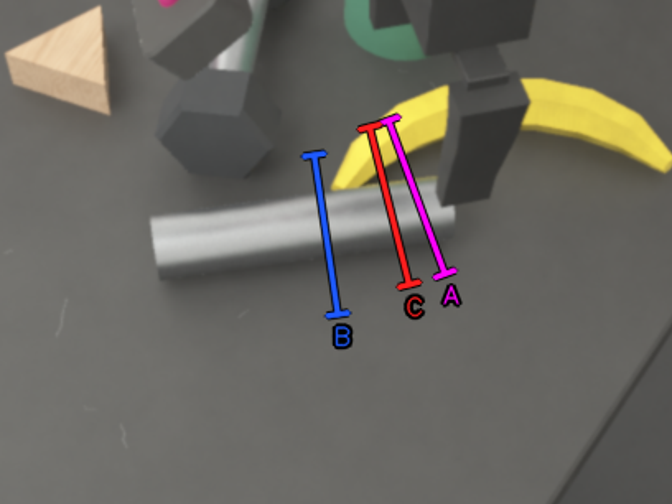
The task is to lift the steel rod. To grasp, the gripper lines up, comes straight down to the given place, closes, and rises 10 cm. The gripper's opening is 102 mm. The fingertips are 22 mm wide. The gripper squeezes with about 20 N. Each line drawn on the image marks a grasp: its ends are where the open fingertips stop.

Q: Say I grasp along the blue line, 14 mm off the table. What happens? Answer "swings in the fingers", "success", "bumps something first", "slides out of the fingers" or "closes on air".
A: success
